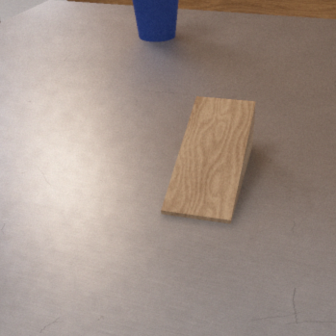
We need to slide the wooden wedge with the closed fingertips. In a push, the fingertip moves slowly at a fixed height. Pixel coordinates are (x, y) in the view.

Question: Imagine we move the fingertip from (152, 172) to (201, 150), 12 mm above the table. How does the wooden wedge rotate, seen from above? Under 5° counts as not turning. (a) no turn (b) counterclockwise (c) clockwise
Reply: a
